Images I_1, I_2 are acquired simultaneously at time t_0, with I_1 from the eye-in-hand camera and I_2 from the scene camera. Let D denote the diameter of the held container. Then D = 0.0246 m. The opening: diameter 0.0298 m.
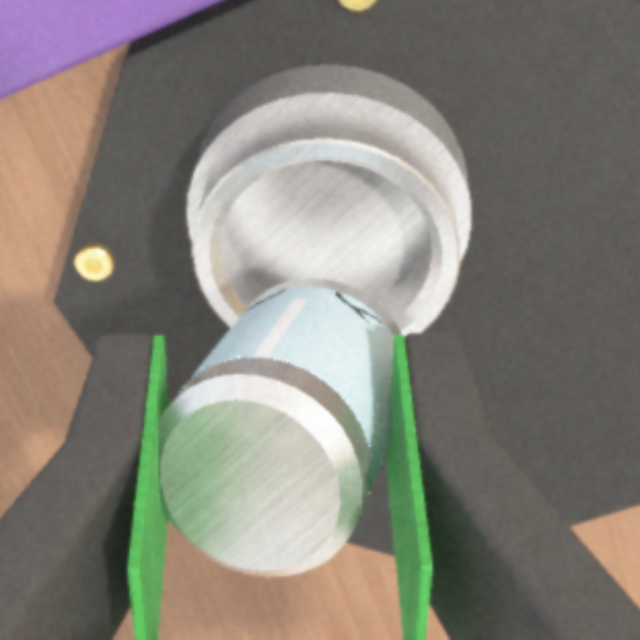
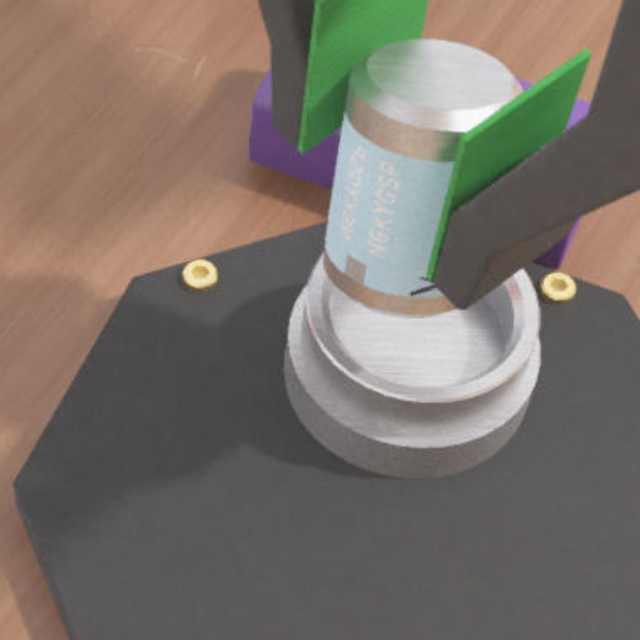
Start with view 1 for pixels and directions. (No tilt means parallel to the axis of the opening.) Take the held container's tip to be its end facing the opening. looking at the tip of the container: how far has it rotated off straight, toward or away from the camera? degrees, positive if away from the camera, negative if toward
+13°
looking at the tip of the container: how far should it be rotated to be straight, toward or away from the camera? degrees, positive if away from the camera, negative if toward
-13°
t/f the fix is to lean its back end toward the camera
false
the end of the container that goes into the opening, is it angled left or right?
right
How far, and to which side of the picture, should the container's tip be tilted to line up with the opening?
12° to the left
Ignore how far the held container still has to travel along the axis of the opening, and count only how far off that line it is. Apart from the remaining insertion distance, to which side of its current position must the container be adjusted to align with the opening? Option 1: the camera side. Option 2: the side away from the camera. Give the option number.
1
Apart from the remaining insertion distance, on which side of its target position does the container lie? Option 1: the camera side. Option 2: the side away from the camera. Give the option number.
2
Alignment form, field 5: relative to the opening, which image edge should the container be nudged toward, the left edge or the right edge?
Left edge
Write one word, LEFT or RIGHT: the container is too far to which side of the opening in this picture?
RIGHT
